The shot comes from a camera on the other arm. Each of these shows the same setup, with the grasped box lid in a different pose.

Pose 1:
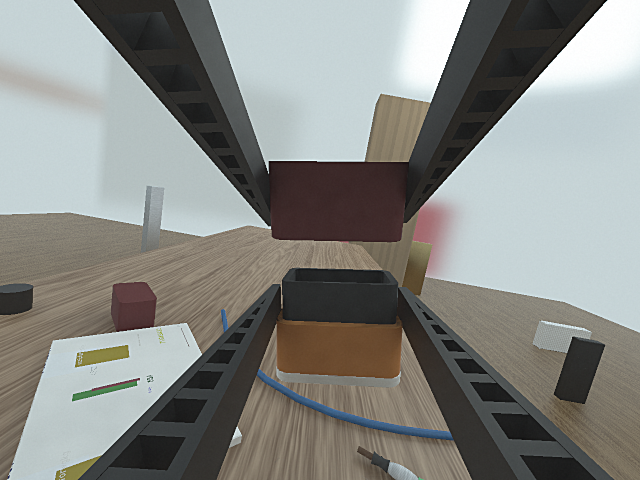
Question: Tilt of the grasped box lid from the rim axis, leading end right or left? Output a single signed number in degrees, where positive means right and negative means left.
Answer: 0
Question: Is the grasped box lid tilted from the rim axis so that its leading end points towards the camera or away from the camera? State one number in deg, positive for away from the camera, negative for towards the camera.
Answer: 9
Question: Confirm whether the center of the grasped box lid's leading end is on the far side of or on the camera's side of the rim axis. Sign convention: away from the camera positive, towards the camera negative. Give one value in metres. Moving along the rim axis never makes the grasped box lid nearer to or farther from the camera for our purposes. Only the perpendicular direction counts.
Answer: 0.000
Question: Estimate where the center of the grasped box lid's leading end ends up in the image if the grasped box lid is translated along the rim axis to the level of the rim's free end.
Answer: (334, 275)

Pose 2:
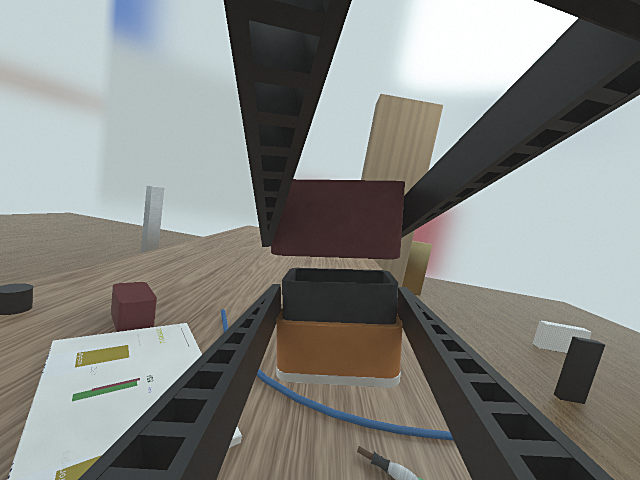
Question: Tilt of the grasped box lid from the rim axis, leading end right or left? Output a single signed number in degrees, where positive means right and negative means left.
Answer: 0
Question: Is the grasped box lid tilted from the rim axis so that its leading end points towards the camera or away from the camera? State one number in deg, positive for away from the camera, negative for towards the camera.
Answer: 1
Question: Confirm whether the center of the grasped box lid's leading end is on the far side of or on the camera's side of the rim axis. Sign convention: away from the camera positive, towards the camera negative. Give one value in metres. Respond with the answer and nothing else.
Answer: 0.000
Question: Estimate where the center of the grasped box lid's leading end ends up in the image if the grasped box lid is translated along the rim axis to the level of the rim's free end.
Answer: (334, 275)

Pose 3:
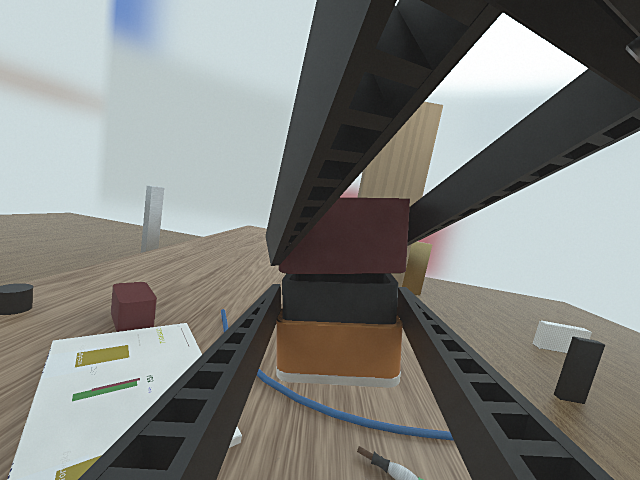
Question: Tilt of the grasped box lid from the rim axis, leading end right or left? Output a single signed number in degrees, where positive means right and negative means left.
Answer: 0
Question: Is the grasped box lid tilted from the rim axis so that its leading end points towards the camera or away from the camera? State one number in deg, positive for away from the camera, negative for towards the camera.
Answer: 0
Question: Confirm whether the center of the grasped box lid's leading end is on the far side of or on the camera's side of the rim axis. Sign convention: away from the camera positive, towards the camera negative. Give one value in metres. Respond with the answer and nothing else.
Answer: 0.000
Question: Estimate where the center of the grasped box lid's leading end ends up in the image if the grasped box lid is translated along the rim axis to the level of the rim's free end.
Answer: (339, 275)

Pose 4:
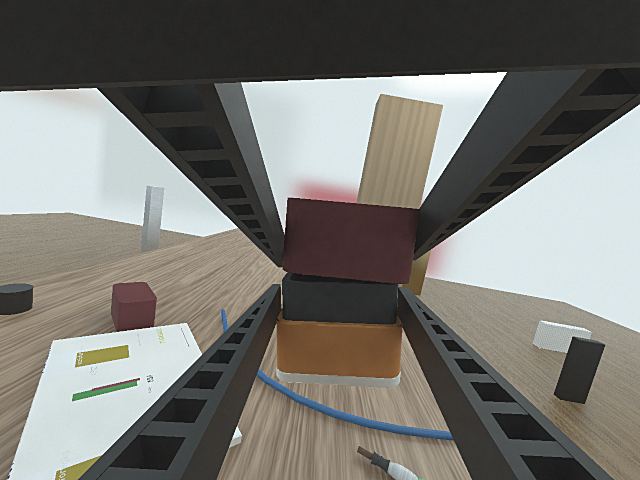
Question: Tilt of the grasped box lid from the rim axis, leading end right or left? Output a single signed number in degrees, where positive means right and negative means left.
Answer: -4
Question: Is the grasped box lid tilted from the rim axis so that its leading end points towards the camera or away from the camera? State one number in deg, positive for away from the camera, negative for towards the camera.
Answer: 0
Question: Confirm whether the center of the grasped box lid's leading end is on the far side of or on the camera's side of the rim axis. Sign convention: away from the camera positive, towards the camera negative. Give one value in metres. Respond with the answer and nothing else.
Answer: 0.000
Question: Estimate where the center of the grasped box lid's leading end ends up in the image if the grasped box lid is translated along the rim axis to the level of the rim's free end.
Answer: (344, 275)

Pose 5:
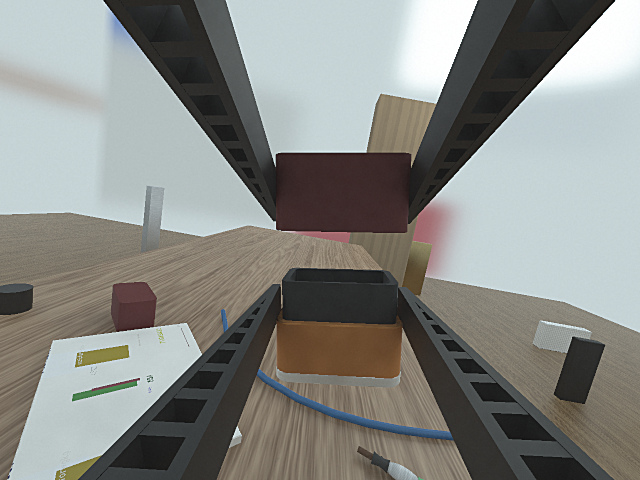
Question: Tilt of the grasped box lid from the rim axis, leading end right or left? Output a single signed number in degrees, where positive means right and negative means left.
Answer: 0
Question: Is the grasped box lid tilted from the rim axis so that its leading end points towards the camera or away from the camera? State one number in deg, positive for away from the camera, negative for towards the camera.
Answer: 0
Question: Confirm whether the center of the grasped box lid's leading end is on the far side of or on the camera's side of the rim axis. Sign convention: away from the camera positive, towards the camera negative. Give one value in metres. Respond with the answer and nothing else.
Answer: 0.000
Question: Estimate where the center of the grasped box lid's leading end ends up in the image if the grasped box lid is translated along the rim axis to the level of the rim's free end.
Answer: (339, 275)

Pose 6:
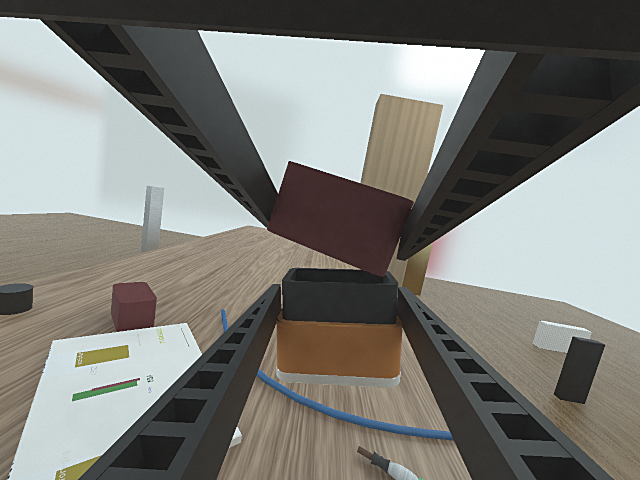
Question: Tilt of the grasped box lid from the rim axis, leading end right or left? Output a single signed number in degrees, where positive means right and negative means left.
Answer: -19
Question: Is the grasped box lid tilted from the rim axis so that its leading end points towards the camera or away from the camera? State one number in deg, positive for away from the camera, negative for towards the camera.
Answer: 0
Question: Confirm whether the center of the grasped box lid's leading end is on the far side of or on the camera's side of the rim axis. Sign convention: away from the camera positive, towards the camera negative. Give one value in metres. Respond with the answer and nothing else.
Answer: -0.001
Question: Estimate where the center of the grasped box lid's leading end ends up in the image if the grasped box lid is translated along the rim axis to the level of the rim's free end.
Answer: (328, 275)

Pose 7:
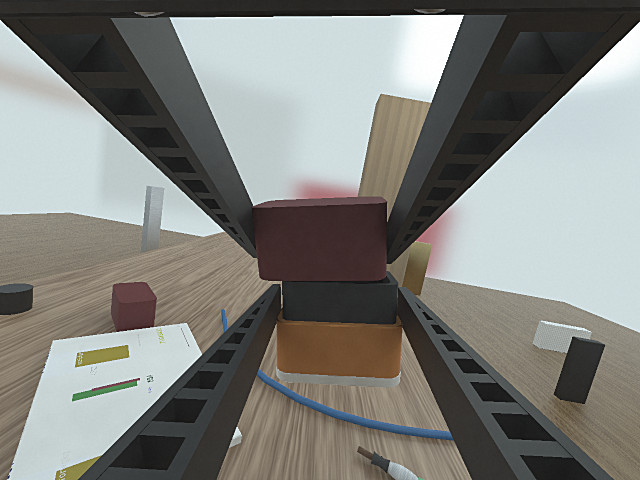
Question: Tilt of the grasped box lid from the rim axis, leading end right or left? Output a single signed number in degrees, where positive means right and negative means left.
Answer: 3
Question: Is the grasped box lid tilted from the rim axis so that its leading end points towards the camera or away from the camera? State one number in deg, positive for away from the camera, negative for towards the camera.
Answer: 7
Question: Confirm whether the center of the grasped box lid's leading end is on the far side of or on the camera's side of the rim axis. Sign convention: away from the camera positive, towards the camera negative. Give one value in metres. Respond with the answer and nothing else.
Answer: -0.001
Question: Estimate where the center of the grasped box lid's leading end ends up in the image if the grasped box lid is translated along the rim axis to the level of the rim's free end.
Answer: (323, 275)

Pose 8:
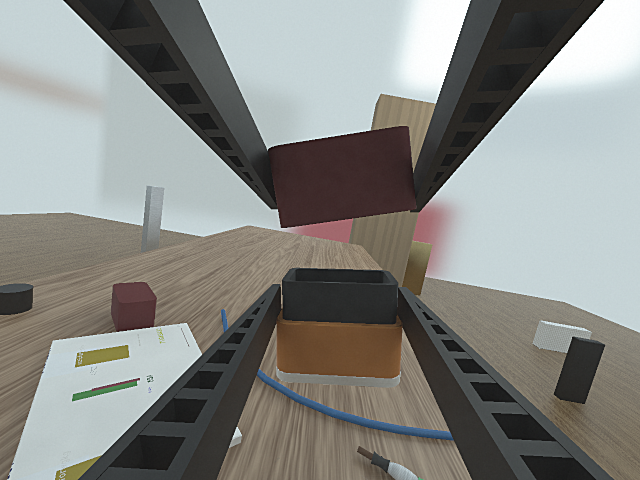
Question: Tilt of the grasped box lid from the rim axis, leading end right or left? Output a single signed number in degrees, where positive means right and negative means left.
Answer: 9
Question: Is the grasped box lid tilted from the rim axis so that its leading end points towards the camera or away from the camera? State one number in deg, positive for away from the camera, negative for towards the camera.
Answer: 1
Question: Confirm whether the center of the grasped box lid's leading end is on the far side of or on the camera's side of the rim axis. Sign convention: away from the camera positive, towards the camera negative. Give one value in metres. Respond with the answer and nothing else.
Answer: -0.004
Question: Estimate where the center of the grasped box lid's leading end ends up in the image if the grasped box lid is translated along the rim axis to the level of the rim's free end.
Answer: (344, 277)
